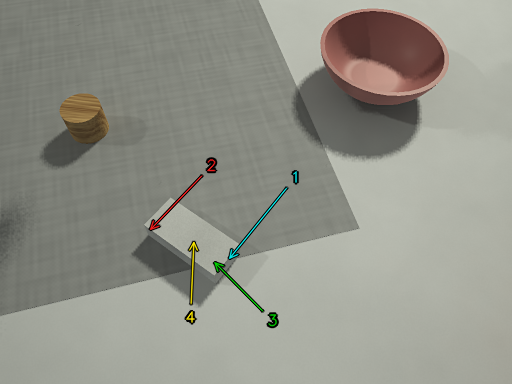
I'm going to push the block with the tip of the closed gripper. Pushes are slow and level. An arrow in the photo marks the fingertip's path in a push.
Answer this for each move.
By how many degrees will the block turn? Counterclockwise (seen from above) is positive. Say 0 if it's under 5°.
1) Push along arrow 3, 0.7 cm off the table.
0
